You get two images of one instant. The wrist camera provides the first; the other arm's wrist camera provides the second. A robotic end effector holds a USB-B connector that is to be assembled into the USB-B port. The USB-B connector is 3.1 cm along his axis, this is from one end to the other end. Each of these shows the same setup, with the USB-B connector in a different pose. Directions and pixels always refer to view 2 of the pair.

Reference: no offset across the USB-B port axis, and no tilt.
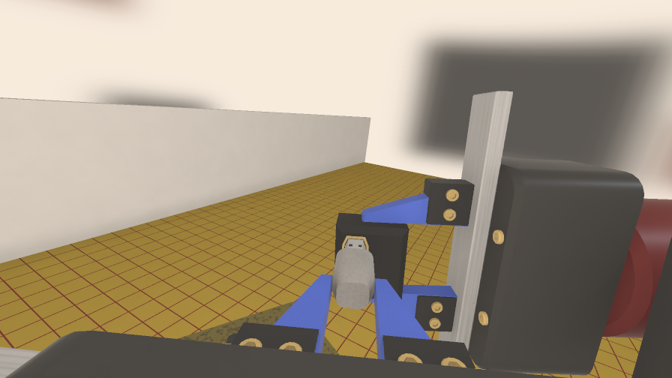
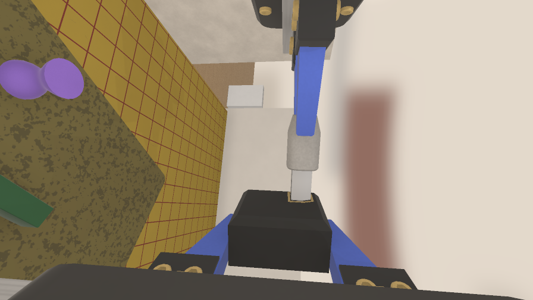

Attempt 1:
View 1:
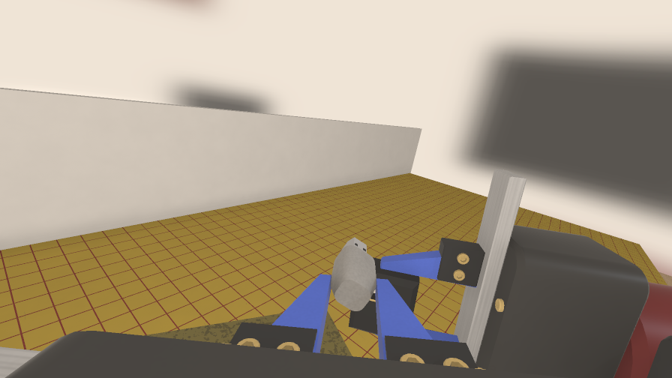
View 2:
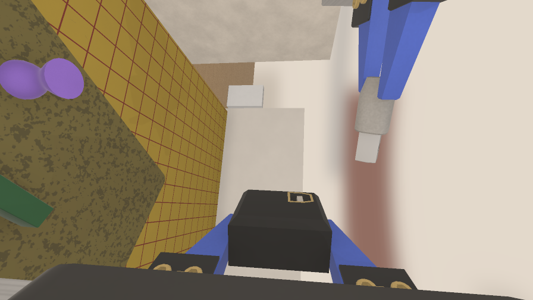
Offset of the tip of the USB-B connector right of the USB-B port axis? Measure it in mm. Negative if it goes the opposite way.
24
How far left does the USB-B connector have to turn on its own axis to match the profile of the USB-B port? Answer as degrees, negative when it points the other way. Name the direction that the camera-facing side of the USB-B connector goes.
-26
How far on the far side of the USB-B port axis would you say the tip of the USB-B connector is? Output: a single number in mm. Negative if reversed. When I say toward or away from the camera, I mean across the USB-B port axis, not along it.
13
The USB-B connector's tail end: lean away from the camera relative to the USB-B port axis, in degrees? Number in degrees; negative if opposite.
-10
